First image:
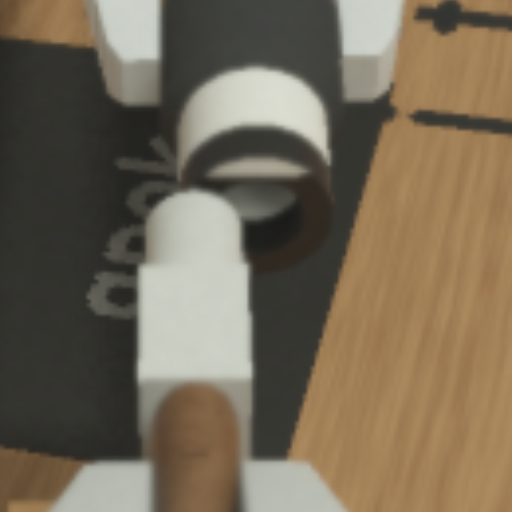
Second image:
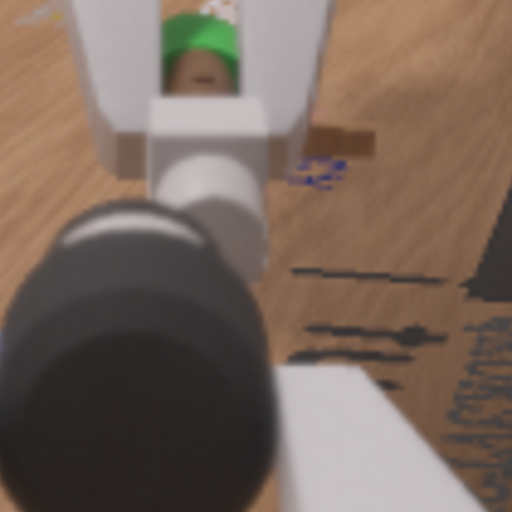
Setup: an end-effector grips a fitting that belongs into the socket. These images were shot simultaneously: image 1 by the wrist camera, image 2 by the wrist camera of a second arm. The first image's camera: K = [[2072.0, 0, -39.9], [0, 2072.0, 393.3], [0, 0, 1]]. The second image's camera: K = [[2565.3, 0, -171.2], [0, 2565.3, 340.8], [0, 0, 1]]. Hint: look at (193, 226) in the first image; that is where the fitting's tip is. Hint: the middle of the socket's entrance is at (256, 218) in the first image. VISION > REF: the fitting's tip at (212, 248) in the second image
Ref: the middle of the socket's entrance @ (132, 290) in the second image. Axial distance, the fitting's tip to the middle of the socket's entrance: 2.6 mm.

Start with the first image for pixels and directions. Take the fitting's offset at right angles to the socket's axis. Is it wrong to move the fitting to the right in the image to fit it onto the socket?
No

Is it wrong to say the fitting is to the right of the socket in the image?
Yes

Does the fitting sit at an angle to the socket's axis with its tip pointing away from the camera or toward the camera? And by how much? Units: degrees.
0 deg

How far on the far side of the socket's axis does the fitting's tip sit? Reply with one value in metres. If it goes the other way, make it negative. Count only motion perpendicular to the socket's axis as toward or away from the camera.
-0.0018

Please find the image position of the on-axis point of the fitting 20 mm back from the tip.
(195, 441)

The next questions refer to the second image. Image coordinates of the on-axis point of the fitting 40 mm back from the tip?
(195, 96)

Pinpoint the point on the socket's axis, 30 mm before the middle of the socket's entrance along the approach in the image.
(132, 161)

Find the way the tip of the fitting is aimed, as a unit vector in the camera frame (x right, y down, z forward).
[-0.11, 0.30, -0.95]

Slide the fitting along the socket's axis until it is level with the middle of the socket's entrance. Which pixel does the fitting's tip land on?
(213, 261)

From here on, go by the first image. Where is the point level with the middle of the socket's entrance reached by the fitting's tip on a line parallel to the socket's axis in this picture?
(192, 200)
